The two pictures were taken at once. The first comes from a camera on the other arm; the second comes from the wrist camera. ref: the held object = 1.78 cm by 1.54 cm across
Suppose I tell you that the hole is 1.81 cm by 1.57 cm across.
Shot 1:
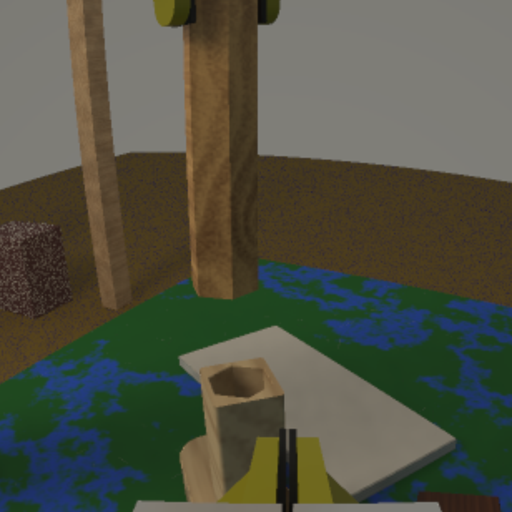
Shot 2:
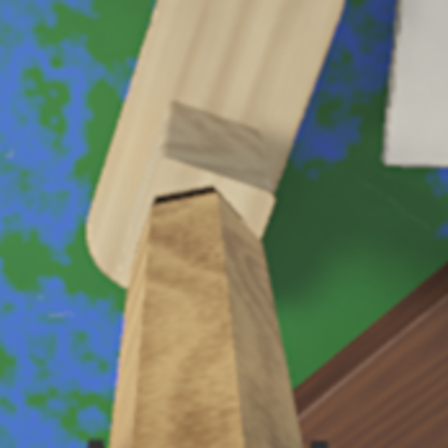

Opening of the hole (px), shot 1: (240, 380)
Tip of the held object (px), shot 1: (224, 286)
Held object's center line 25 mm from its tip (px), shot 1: (222, 192)
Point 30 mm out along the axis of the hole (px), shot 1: (233, 276)
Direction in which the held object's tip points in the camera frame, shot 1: [-0.01, 0.85, 0.52]
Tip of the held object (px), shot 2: (195, 254)
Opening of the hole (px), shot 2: (194, 240)
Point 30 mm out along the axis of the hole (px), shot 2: (191, 302)
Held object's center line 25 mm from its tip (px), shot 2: (198, 321)
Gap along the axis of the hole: 26 mm
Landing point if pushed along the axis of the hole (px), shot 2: (197, 206)
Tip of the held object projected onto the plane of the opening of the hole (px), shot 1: (231, 372)
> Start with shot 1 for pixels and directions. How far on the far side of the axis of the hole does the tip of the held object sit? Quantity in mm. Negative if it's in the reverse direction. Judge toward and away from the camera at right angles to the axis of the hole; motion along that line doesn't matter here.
+5
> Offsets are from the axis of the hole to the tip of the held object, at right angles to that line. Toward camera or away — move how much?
5 mm toward the camera.
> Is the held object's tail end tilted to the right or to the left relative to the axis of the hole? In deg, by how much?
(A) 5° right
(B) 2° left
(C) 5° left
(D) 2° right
D
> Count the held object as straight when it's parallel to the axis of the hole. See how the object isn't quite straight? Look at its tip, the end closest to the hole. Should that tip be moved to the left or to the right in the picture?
Right
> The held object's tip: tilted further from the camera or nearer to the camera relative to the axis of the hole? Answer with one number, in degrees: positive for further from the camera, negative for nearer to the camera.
+1
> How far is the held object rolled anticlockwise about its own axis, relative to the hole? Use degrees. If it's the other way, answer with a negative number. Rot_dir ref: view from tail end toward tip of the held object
0
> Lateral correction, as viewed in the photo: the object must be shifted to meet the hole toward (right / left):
Right
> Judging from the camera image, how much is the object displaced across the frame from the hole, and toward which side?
2 mm toward the left
